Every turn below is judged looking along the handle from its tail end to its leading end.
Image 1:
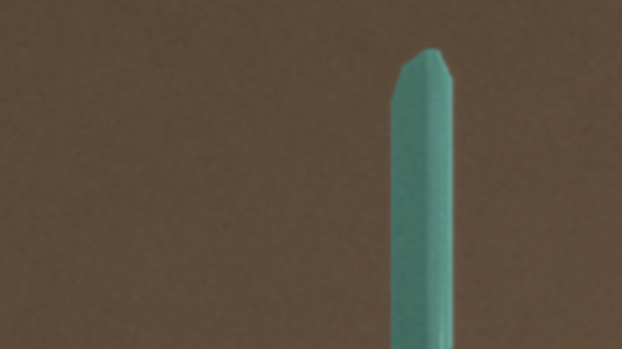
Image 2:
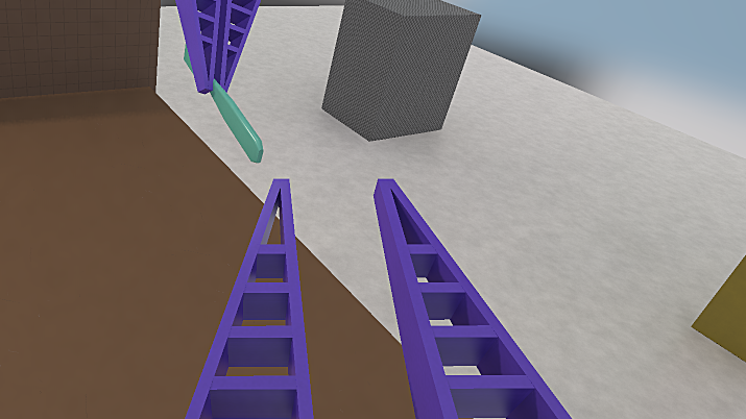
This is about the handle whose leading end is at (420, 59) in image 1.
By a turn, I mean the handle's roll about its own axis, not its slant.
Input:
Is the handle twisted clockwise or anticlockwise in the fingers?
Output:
clockwise
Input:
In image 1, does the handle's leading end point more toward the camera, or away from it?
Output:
away
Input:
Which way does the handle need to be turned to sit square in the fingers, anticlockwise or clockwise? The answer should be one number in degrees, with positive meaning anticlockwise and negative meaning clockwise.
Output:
18.3
